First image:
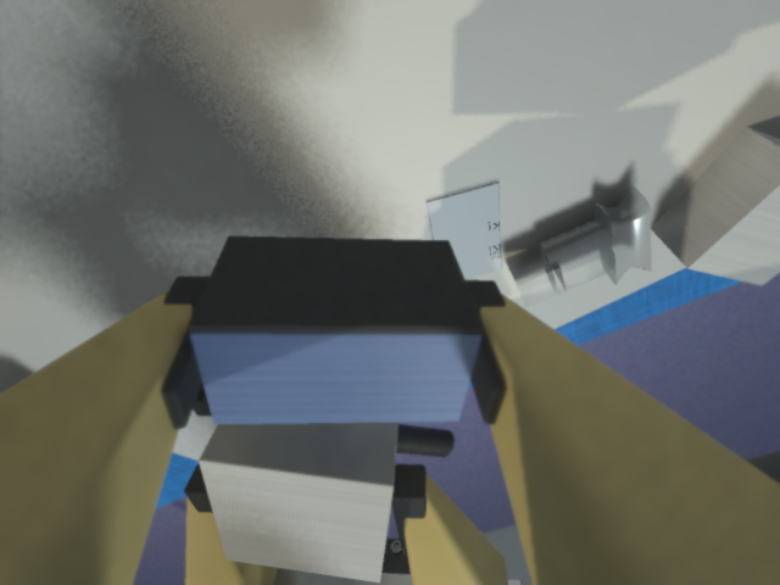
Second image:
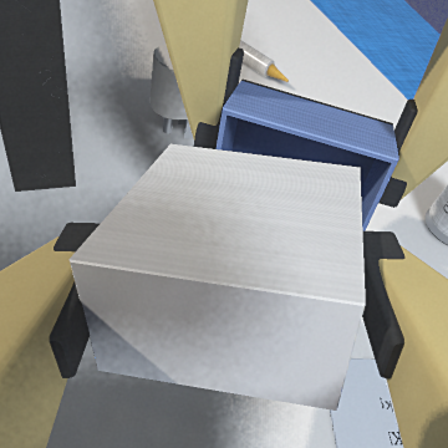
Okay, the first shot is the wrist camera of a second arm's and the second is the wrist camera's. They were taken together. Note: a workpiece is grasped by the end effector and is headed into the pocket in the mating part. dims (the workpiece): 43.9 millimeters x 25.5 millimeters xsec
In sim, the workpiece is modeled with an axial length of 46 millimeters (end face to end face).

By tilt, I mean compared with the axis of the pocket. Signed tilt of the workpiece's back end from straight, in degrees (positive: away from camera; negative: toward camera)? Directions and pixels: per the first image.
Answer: -2°
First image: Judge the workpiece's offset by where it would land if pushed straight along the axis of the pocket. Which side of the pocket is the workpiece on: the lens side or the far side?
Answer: the lens side
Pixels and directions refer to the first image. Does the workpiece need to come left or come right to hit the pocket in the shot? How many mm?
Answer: Right, 8 mm
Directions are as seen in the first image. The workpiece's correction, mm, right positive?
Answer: 8 mm
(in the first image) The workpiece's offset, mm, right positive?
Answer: -8 mm
